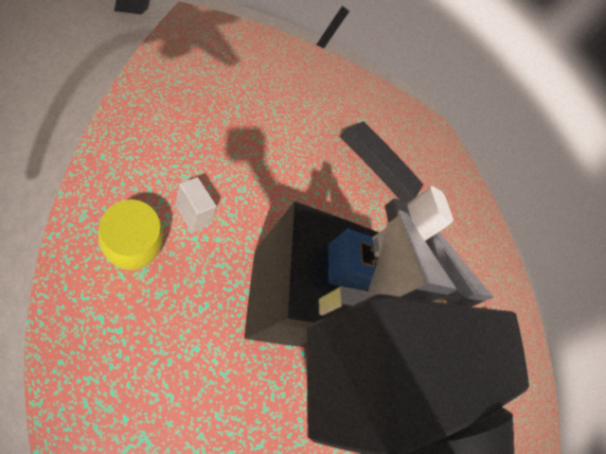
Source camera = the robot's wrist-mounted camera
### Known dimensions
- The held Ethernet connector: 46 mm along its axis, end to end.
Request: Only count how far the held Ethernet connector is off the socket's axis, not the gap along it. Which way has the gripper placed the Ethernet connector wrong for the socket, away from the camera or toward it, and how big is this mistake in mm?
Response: Away from the camera, 3 mm.
